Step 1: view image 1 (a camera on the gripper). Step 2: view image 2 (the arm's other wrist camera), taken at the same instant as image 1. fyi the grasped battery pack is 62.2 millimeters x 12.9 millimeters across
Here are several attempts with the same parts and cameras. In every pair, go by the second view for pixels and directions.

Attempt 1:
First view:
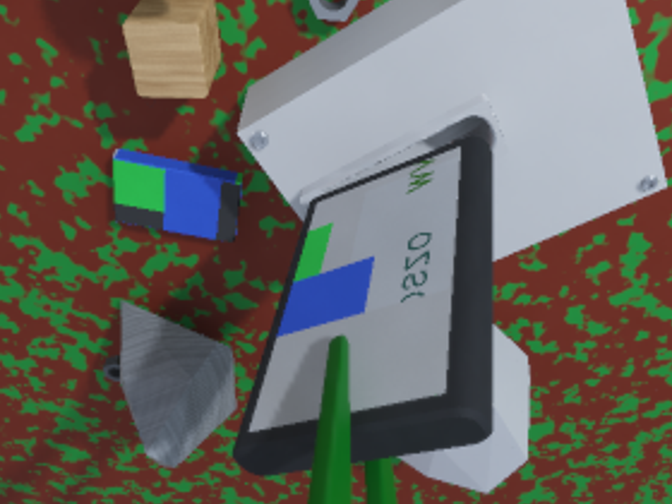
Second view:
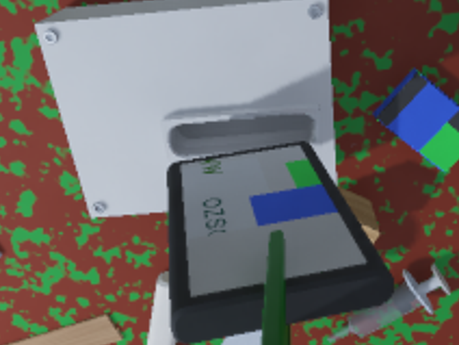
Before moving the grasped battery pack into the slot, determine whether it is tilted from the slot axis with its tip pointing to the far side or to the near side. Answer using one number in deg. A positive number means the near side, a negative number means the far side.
-2.7

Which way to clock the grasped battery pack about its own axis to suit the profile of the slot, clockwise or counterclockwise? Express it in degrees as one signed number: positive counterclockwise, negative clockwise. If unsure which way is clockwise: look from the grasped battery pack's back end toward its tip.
0.0

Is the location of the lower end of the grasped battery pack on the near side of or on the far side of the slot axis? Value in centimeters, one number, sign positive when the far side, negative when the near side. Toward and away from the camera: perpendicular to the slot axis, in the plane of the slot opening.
0.66
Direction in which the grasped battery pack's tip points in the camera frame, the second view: [-0.19, -0.44, 0.88]

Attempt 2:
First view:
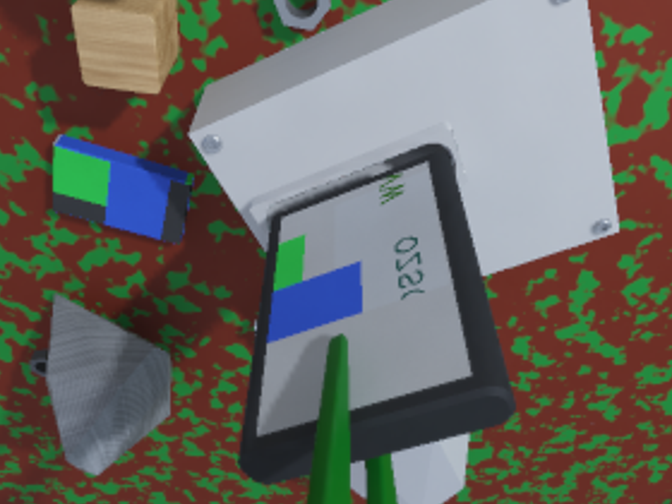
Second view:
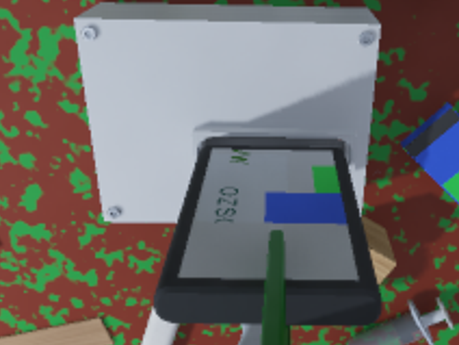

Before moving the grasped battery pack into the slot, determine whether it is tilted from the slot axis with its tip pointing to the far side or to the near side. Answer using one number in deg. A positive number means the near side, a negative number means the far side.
0.1

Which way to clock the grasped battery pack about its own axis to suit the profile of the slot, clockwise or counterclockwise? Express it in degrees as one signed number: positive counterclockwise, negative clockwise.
0.0

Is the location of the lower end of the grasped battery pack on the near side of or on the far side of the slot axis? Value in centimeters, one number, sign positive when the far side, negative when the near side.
0.04
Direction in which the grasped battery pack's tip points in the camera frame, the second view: [0.00, -0.47, 0.88]

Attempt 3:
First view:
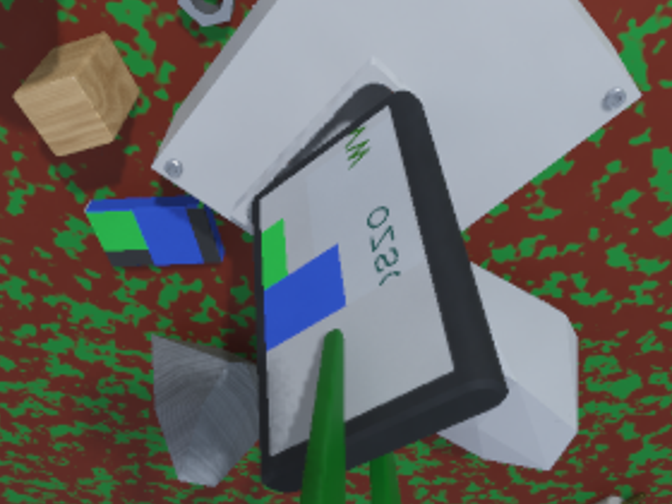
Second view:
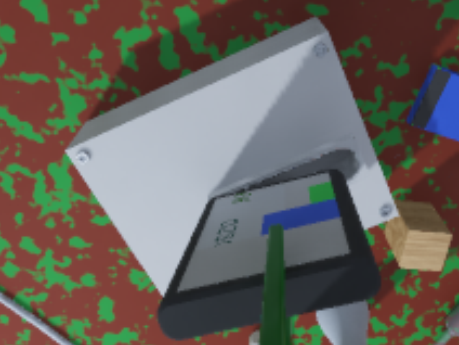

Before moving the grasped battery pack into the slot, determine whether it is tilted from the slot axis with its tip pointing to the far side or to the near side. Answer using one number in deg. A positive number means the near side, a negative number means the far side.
-10.6

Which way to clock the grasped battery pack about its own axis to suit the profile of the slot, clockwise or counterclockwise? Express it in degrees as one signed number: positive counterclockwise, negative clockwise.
9.7

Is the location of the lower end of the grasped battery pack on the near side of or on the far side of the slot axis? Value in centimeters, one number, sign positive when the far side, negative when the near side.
0.17
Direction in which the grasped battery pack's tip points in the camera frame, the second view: [0.02, -0.28, 0.96]

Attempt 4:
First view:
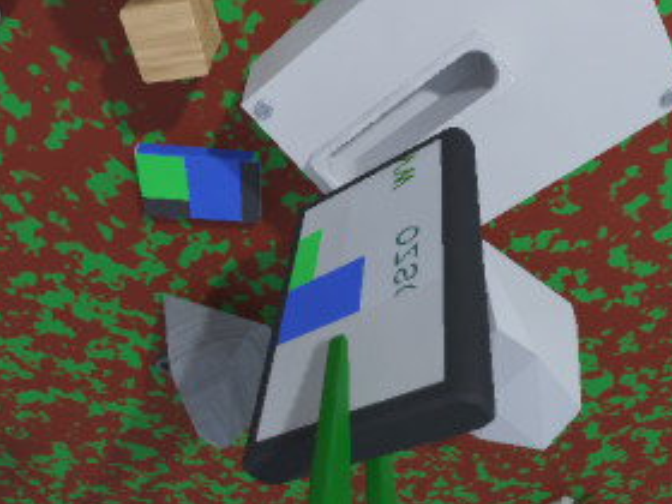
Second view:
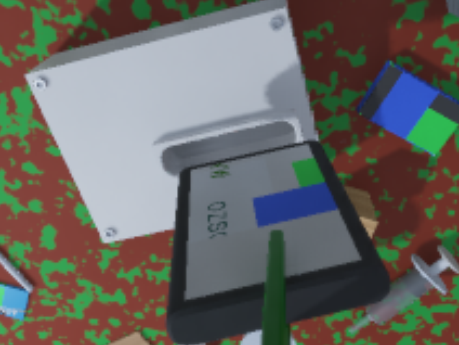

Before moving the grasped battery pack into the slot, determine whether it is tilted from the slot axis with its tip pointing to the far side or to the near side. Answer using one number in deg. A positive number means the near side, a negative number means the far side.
-3.0

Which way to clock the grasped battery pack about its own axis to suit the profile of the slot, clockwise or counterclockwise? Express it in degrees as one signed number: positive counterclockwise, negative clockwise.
3.4

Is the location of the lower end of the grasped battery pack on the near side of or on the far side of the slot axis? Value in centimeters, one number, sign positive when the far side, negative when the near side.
-0.48
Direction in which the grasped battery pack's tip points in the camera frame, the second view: [-0.12, -0.44, 0.89]
